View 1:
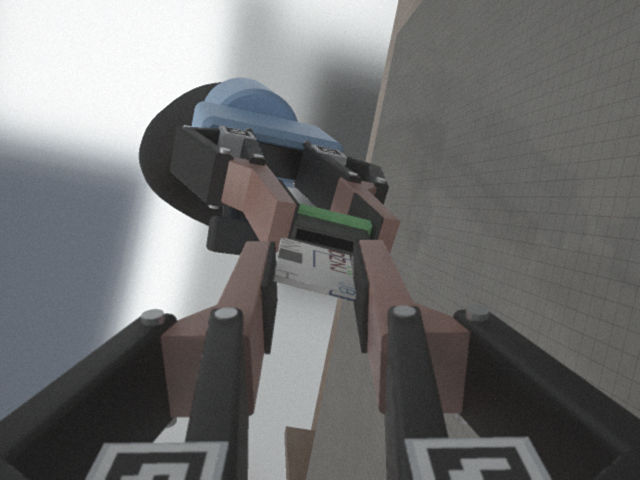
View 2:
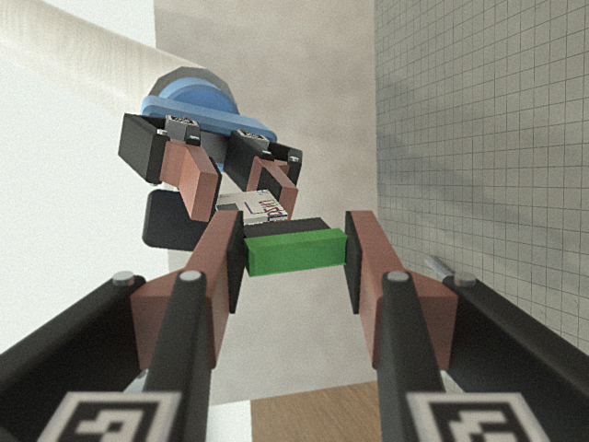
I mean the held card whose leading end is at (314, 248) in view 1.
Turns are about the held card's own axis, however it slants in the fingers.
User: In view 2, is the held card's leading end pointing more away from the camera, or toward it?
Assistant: toward
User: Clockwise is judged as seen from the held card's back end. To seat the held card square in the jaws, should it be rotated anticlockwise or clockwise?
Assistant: anticlockwise
